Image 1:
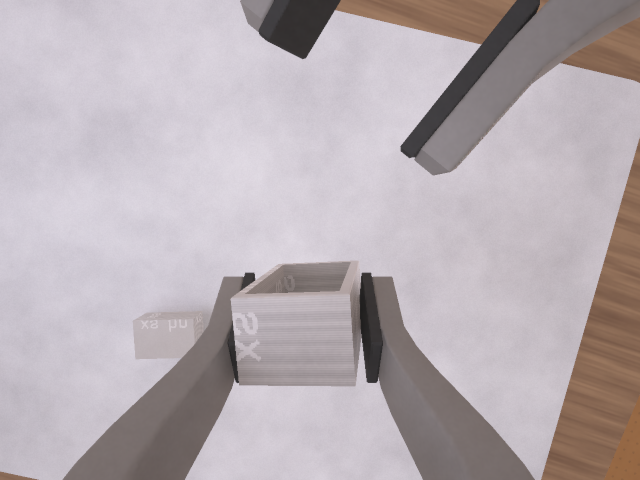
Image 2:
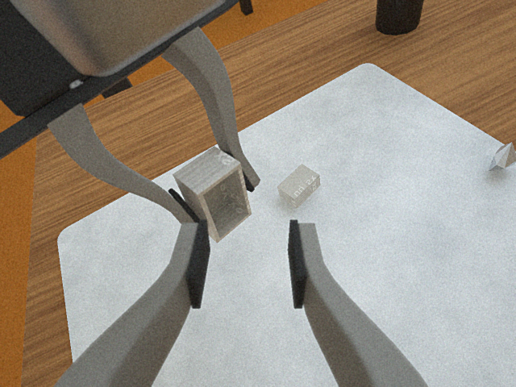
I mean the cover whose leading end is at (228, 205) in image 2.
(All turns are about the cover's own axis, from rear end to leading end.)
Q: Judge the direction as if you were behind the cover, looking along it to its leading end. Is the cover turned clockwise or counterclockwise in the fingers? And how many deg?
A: counterclockwise, 8.7°
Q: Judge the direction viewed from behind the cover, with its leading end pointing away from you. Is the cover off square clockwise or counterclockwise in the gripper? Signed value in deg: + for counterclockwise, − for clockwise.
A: 8.7
